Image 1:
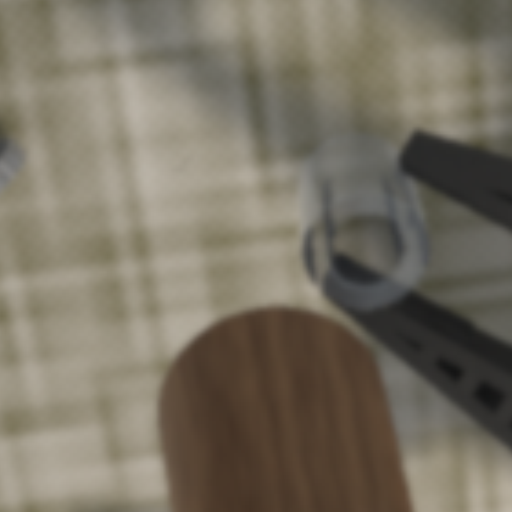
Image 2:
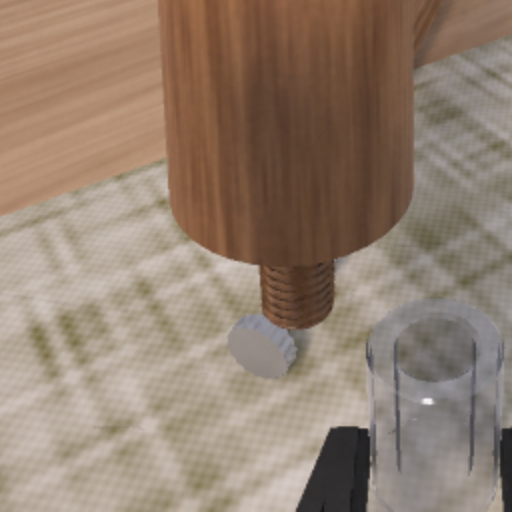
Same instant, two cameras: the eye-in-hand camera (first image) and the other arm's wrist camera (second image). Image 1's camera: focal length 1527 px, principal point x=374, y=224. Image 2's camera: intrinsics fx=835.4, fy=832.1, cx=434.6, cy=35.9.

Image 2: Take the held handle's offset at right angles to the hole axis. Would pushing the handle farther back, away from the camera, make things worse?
Yes
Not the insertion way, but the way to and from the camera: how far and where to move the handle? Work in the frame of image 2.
8.9 mm closer to the camera
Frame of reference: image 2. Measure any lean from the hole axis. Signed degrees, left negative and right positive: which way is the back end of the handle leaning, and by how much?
+3°
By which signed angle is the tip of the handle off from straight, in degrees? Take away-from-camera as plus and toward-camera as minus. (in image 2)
+4°
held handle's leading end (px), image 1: x=258, y=337
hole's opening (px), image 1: x=366, y=252
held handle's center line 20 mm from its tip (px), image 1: x=271, y=405
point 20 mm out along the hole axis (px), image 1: x=376, y=316
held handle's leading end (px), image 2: x=298, y=303
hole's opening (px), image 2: x=435, y=344
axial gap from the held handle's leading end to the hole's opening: 0.5 mm
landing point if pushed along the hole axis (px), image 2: x=298, y=306
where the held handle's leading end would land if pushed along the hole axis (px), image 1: x=258, y=335
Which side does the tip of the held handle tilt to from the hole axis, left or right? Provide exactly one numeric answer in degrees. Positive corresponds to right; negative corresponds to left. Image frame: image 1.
-5
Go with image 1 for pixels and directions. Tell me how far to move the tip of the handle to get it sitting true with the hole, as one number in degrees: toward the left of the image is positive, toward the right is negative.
-5°
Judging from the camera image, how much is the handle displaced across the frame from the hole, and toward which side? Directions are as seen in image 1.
16.0 mm toward the left
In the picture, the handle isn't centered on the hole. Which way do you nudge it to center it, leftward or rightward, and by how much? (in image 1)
Rightward, 16.0 mm
